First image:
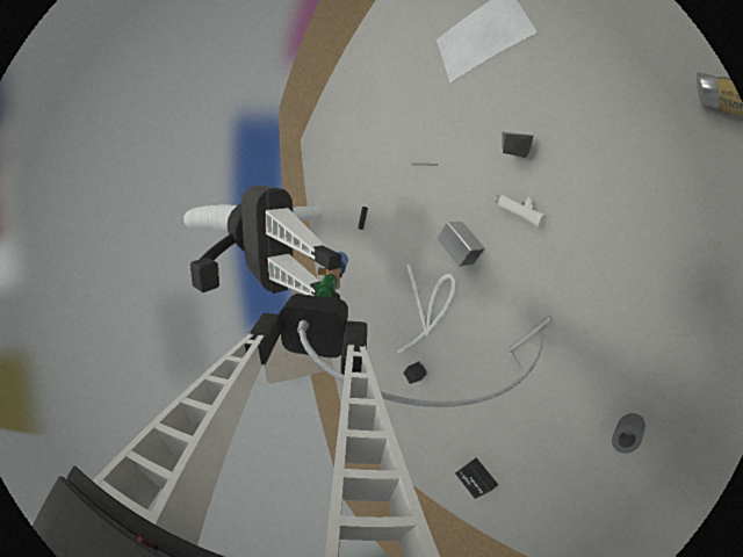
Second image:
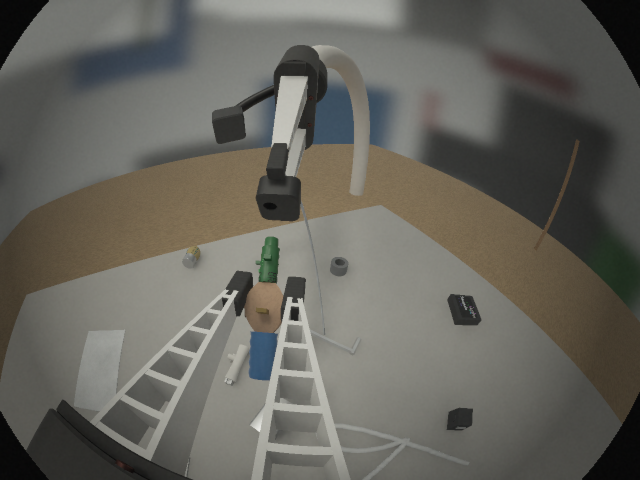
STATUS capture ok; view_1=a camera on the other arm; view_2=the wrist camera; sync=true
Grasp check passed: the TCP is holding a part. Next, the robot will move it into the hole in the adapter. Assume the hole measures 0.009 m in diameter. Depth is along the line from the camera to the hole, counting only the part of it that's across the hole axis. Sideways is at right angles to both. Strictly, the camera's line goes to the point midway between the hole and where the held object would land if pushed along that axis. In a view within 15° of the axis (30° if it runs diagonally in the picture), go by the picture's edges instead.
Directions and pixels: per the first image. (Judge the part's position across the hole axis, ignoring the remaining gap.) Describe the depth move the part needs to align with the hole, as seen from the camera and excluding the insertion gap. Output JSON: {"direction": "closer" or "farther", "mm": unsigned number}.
{"direction": "closer", "mm": 3.1}
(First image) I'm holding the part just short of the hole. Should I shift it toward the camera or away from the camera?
I should shift it toward the camera.
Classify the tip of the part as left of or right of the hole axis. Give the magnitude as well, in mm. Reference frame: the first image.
Right, 3.2 mm
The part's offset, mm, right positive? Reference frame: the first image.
3.2 mm
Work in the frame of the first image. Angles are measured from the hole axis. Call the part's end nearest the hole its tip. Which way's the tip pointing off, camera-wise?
Toward the camera.
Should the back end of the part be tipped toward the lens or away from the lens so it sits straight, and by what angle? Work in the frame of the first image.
Toward the lens, 2.0°
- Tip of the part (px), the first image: (323, 297)
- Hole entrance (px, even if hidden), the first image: (312, 308)
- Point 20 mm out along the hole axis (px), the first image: (320, 292)
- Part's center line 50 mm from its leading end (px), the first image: (335, 270)
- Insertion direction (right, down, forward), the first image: [-0.06, 0.38, -0.92]
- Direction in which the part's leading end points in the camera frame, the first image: [-0.03, 0.36, -0.93]
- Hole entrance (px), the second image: (270, 206)
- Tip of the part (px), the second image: (271, 239)
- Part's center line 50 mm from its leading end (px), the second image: (264, 321)
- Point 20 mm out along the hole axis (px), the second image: (265, 234)
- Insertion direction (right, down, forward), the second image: [0.05, -0.91, 0.40]
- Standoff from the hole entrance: 22.5 mm
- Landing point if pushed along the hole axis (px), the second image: (276, 208)
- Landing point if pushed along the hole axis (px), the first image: (315, 315)
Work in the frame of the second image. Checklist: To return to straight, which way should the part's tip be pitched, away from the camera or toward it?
The tip should be pitched 1.7° toward the camera.
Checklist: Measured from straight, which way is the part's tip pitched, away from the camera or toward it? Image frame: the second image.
The tip is pitched 1.7° away from the camera.
